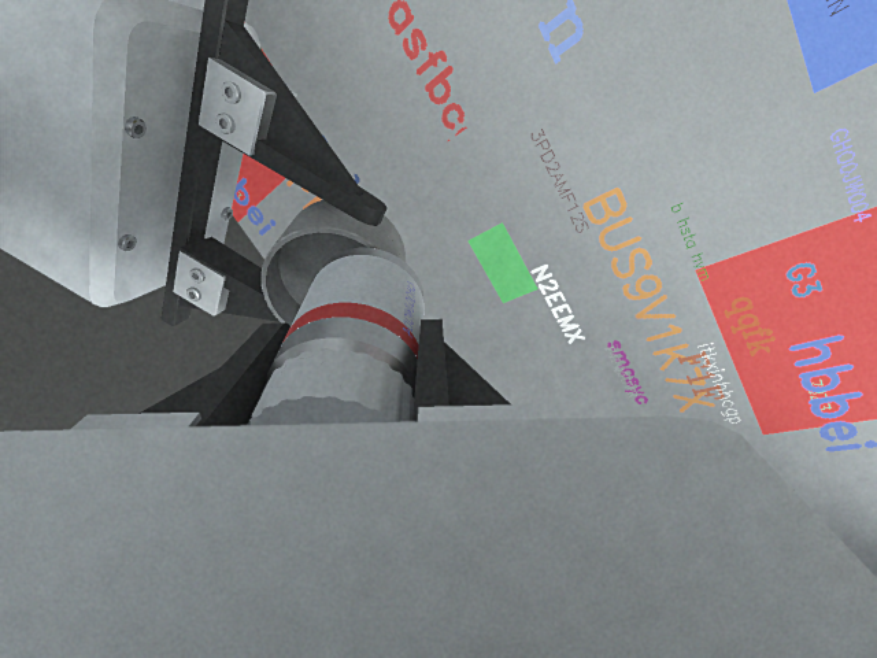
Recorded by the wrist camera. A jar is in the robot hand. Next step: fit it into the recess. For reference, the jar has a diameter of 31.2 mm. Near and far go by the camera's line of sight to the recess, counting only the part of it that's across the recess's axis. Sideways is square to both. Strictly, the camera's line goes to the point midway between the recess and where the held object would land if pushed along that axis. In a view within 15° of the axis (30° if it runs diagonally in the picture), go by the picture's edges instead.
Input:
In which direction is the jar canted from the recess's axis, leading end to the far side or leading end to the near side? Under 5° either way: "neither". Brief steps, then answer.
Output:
If it were straight, the jar would be seen about 32° from end-on
It's seen about 32° from end-on
Its back end leans 32 - 32 = 0°
Answer: neither

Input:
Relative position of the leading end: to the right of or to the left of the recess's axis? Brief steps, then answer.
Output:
Leading end at (370, 295), recess at (332, 293)
Gap along the axis ≈ 0.2 mm
Pushed straight in, it lands at (370, 294)
Its miss has a component of 36.6 px right
Scale that way ≈ 3.57 px/mm
Offset = 36.6 / 3.57 = 10.3 mm
Answer: right
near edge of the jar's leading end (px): (384, 254)
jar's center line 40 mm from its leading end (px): (345, 393)
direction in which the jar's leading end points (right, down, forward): [-0.01, -0.58, 0.81]
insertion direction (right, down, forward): [-0.01, -0.58, 0.81]
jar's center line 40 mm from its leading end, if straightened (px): (345, 393)
